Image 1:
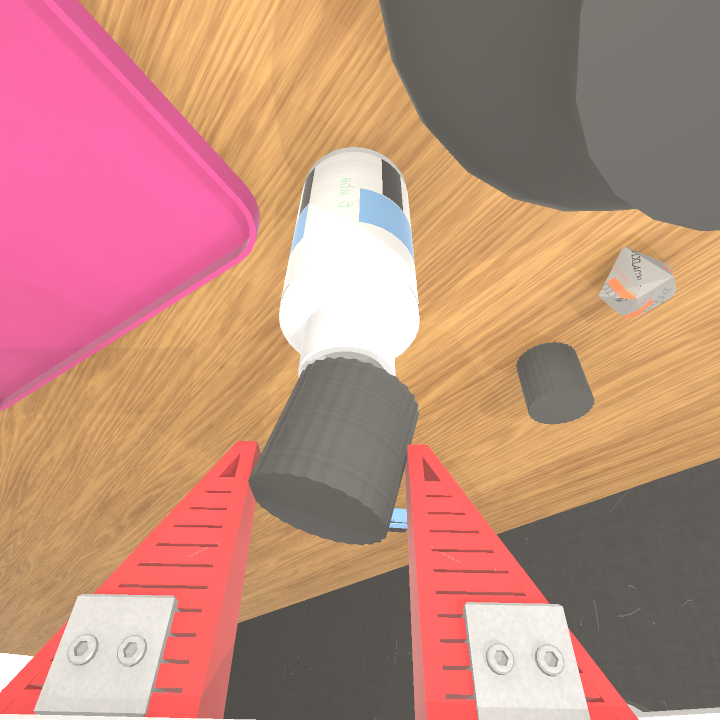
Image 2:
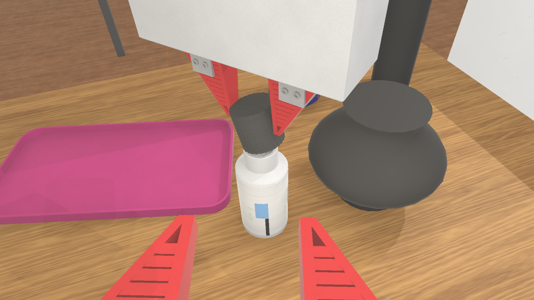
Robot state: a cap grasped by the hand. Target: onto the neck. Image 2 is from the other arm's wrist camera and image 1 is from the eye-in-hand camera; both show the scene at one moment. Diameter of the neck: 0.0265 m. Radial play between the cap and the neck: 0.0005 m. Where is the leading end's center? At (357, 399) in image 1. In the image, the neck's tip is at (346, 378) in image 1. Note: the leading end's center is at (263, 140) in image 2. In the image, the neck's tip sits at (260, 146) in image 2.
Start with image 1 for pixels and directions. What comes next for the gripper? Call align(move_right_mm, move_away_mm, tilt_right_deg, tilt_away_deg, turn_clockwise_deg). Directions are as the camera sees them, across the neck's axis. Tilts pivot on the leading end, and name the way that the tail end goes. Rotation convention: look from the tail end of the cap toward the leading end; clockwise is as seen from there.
align(-3.2, 0.3, 16, -1, 0)
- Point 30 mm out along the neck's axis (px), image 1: (341, 480)
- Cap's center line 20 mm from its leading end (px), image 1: (332, 466)
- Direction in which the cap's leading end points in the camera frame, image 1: [0.29, -0.73, 0.62]
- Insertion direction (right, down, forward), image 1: [0.02, -0.76, 0.65]
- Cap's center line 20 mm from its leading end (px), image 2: (255, 117)
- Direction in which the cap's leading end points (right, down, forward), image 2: [0.27, 0.78, 0.56]
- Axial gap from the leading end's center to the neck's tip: 7.3 mm
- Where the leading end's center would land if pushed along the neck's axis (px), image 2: (264, 147)
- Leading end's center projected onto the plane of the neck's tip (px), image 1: (358, 377)
